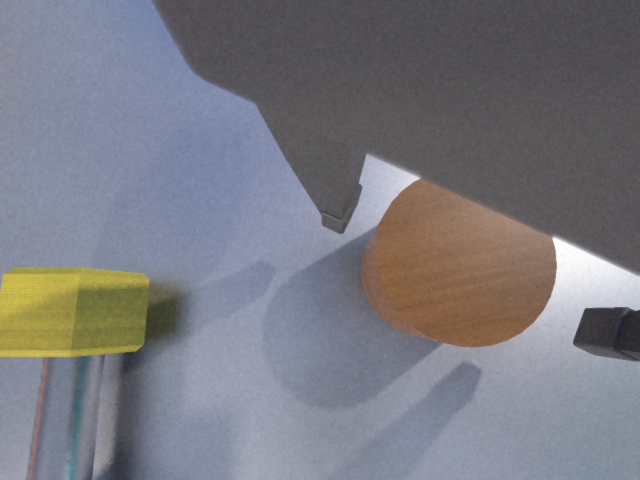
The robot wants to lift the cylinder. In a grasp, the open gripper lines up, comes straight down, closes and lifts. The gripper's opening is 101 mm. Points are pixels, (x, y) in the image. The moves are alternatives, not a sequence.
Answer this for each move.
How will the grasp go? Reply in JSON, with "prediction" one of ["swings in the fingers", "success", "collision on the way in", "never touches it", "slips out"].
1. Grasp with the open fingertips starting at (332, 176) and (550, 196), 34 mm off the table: {"prediction": "slips out"}
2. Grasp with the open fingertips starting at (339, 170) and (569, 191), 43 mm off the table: {"prediction": "slips out"}
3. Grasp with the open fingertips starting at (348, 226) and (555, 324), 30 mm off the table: {"prediction": "success"}
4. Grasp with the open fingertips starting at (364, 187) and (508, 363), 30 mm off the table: {"prediction": "success"}
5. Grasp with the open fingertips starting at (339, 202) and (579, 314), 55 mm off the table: {"prediction": "success"}
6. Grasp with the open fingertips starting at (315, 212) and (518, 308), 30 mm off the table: {"prediction": "success"}
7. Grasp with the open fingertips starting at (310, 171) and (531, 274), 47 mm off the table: {"prediction": "collision on the way in"}
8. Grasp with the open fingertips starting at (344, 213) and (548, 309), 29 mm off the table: {"prediction": "success"}
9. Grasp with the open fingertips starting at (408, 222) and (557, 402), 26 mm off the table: {"prediction": "collision on the way in"}
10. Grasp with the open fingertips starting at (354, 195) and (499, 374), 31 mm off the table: {"prediction": "success"}
